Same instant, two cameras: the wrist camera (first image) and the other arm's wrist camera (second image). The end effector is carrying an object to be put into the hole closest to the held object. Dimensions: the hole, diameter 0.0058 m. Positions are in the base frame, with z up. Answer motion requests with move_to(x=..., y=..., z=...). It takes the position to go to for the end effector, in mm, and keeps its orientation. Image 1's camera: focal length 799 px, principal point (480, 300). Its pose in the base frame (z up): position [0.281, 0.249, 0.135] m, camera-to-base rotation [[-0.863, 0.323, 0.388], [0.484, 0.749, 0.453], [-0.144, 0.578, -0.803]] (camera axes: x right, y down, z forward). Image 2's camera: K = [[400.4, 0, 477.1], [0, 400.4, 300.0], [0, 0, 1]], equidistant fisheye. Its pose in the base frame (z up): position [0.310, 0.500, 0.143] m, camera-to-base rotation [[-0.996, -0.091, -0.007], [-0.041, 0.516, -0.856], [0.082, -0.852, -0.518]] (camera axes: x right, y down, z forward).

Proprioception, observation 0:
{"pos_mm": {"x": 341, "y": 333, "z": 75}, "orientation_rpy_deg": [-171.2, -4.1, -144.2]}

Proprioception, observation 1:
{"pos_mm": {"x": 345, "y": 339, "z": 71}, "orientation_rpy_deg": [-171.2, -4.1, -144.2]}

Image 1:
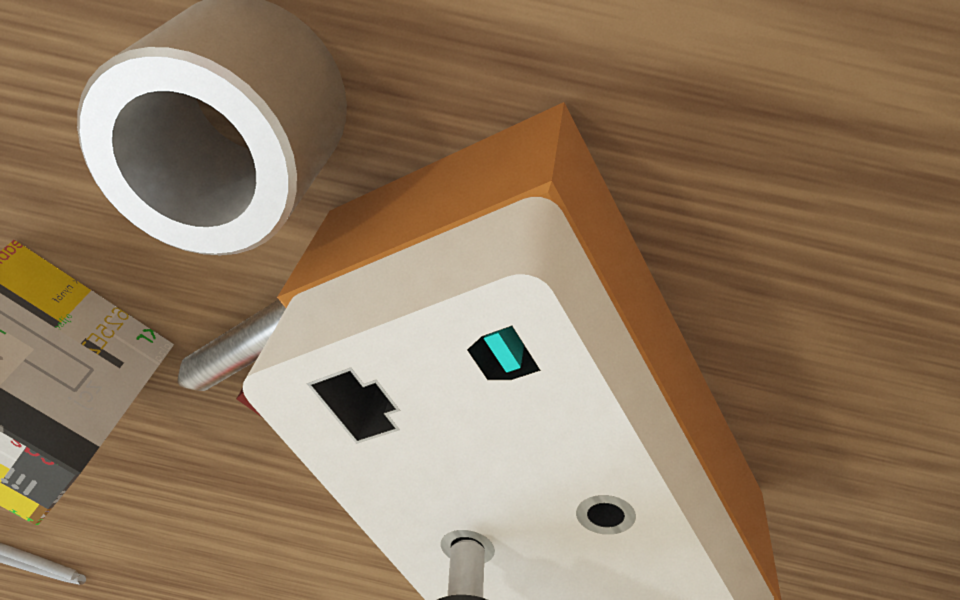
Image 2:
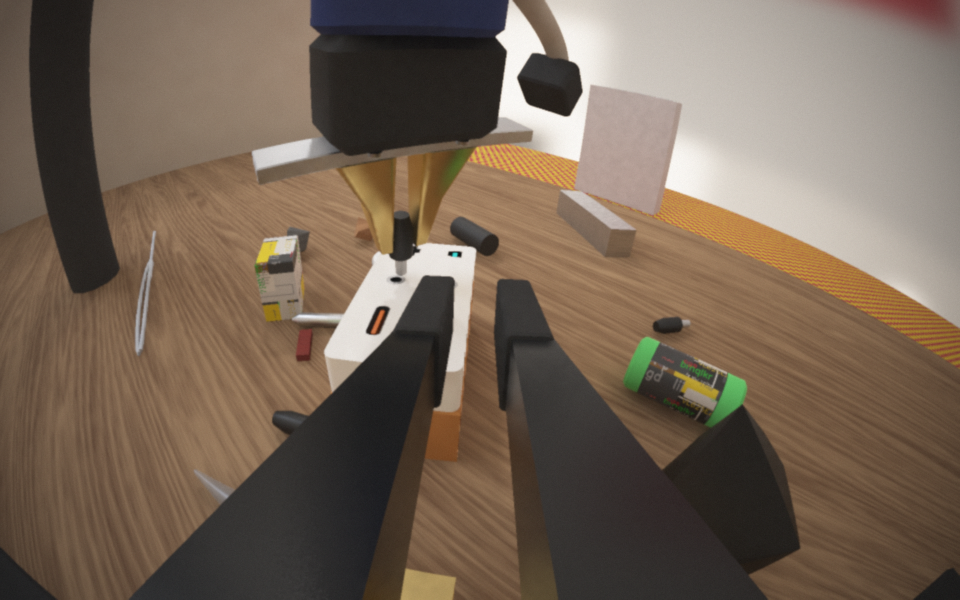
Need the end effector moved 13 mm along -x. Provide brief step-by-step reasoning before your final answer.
Now at {"x": 345, "y": 339, "z": 71}
Move by {"x": -13, "y": 0, "z": 0}
x: 345 - 13 = 332
y: 339 + 0 = 339
z: 71 + 0 = 71
So: move_to(x=332, y=339, z=71)
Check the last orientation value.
[-171.2, -4.1, -144.2]
